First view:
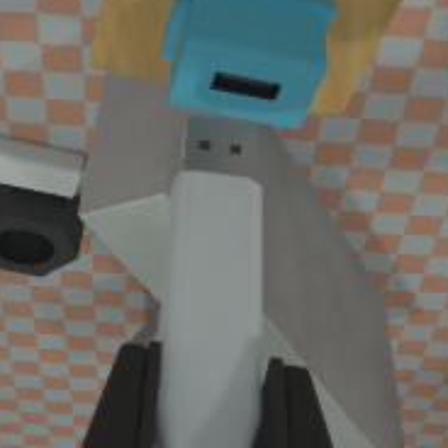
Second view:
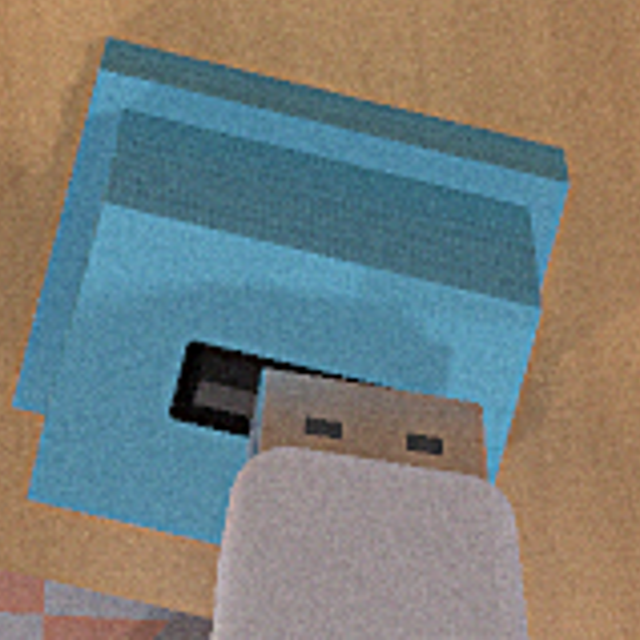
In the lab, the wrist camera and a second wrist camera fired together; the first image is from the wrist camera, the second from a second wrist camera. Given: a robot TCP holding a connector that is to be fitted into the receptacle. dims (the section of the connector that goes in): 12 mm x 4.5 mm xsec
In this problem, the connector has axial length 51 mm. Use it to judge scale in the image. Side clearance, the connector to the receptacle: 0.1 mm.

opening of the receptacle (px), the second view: (284, 404)
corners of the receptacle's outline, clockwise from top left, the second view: (188, 338), (401, 389), (379, 469), (166, 418)
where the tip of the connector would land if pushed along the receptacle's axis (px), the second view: (365, 360)

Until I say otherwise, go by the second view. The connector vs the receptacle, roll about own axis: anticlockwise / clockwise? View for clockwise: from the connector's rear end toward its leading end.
anticlockwise

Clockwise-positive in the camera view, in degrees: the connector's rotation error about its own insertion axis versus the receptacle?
-4°
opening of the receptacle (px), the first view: (245, 86)
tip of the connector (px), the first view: (219, 127)

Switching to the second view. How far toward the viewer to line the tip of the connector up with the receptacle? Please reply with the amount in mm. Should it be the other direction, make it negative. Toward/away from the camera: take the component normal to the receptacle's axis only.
-2.7

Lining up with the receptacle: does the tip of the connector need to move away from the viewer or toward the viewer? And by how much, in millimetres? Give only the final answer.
away, 2.7 mm
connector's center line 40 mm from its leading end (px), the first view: (207, 373)
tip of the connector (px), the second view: (365, 423)

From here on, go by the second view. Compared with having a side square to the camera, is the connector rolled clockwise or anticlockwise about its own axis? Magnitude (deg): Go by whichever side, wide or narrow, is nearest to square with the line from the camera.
clockwise, 11°
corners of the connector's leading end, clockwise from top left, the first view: (187, 114), (255, 123), (250, 139), (183, 130)

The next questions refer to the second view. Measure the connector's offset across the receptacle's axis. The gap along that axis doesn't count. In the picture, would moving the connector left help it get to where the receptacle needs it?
Yes

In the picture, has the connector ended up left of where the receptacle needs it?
No
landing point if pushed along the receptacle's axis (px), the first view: (220, 95)
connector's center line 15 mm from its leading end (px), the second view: (367, 576)
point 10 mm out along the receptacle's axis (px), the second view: (278, 500)

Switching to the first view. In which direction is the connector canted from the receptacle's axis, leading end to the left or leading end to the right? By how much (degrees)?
0°
